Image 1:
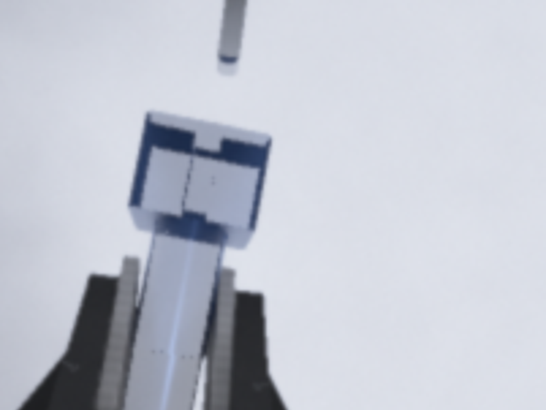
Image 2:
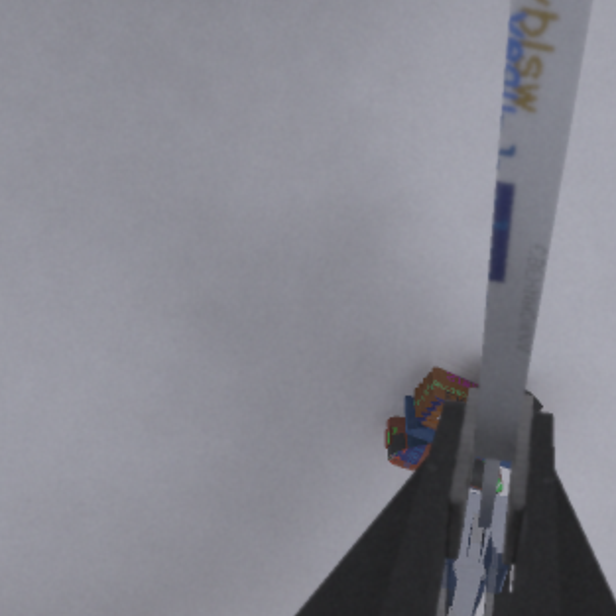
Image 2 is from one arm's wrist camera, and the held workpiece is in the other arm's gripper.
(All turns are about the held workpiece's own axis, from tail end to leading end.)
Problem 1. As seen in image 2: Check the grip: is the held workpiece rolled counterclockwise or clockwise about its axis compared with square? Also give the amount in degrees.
clockwise, 0.9°
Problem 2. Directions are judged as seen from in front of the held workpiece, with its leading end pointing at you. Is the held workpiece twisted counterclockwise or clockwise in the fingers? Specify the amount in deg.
clockwise, 0.9°
